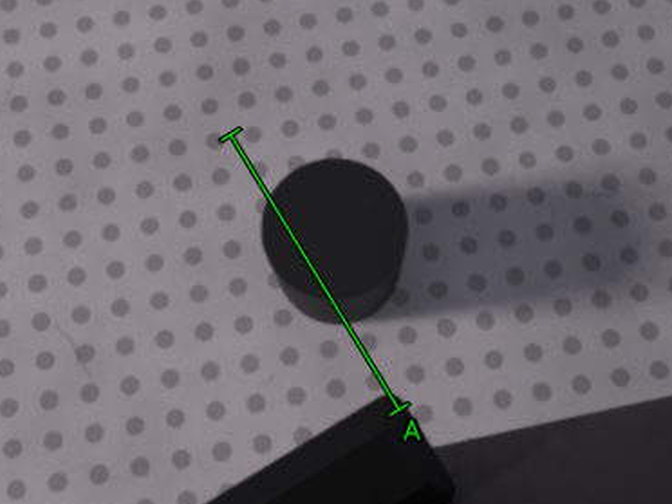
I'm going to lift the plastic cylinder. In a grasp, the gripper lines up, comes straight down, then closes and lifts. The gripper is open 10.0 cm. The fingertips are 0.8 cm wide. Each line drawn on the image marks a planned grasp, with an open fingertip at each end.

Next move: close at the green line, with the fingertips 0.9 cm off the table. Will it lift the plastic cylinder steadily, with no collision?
Yes
